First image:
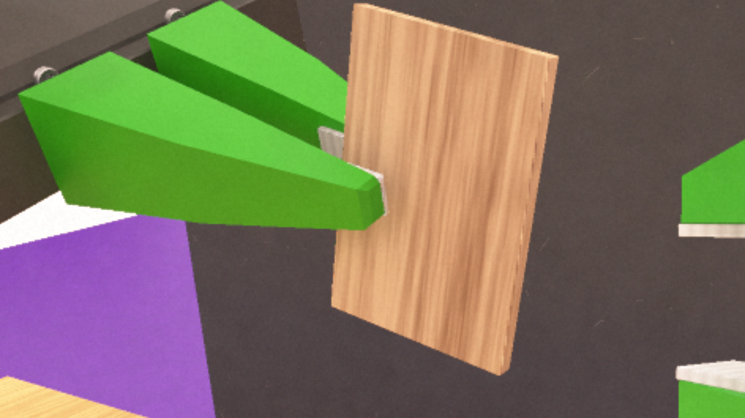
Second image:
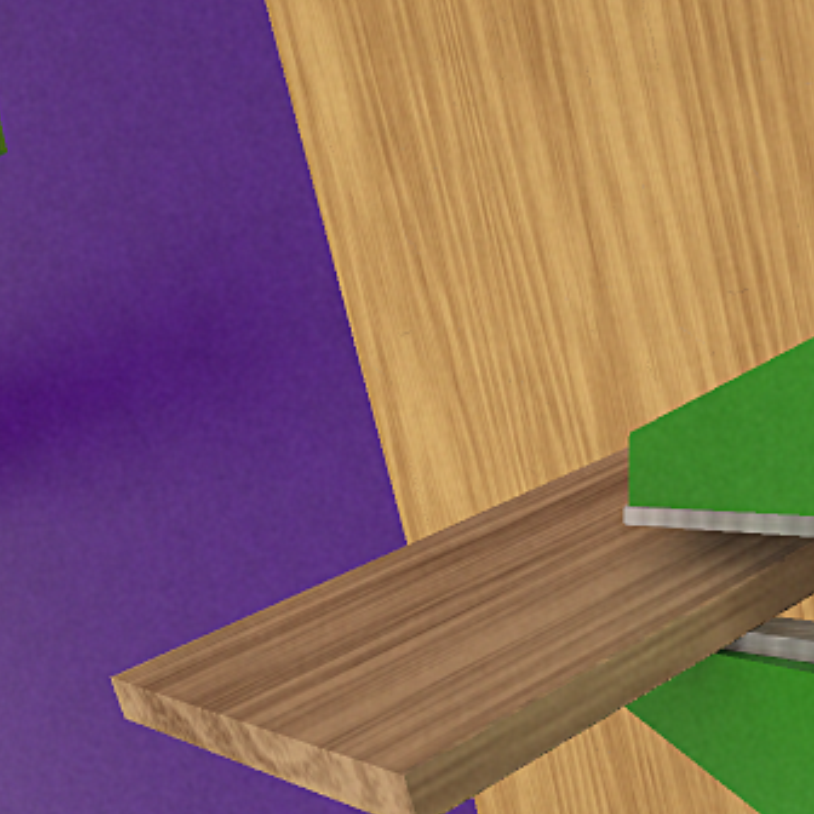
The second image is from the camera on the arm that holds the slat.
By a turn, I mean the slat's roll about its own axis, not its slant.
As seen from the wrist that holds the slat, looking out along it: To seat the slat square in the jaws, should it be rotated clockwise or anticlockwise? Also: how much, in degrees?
clockwise, 19.5°
